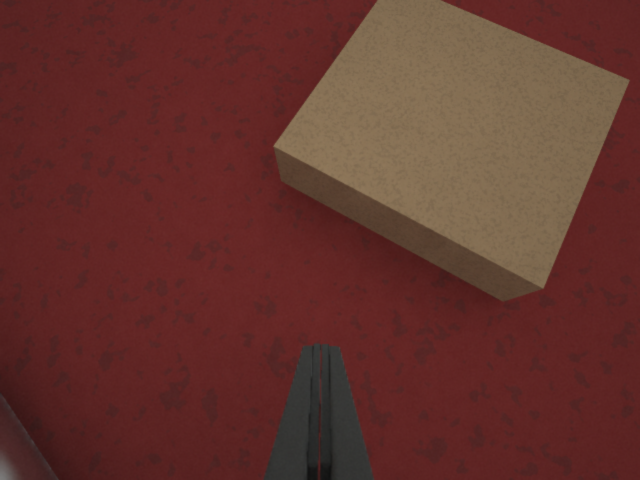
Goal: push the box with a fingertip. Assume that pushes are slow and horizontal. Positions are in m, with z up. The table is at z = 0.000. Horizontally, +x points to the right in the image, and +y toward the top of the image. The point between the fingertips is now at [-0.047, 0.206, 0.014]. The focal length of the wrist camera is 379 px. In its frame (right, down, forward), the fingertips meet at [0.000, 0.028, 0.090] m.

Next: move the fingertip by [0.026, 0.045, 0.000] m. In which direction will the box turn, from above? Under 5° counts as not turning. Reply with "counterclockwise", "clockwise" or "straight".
straight
